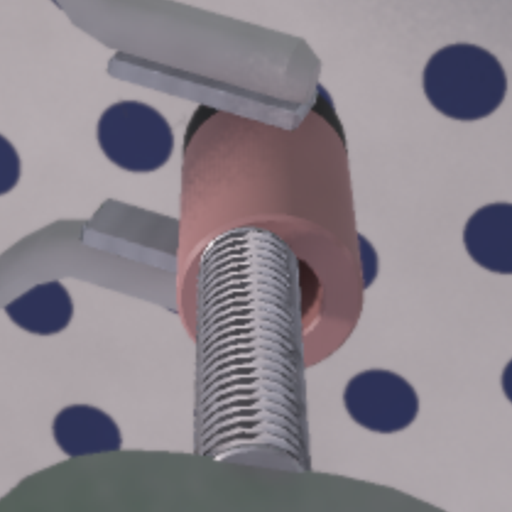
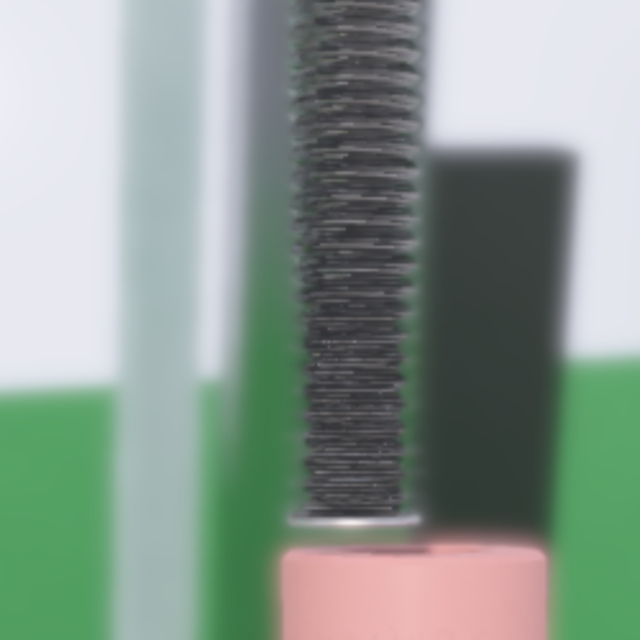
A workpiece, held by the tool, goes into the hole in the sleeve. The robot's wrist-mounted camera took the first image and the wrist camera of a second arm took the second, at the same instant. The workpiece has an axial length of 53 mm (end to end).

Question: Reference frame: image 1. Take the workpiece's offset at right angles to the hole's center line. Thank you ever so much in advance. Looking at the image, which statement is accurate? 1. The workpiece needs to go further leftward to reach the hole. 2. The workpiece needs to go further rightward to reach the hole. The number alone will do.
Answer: 2

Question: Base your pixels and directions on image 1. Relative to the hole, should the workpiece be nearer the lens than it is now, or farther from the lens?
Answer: Farther

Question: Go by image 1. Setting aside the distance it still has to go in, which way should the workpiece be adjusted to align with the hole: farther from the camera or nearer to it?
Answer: Farther
